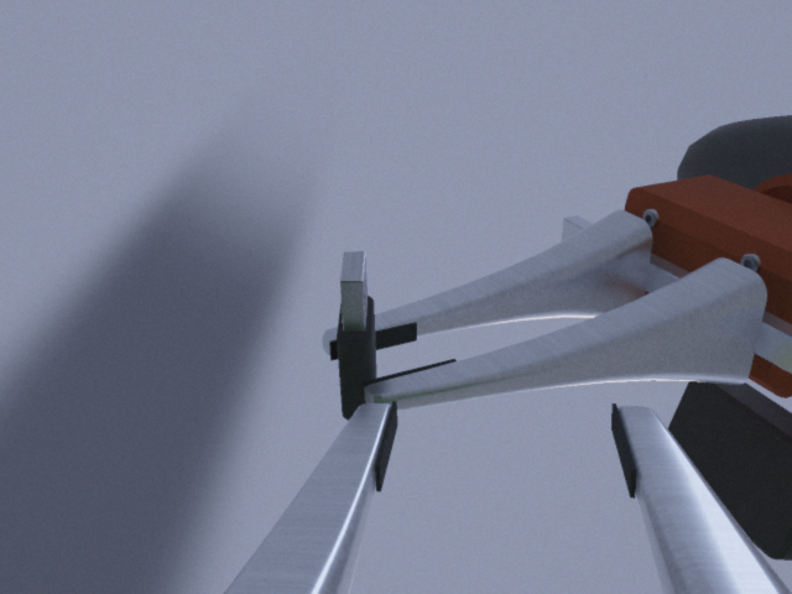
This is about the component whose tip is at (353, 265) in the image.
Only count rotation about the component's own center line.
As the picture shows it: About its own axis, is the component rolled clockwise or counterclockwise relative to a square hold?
Clockwise
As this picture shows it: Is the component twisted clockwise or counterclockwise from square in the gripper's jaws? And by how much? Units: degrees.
27 degrees clockwise
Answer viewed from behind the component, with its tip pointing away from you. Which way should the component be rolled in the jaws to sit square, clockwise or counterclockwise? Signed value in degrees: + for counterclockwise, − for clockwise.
-27
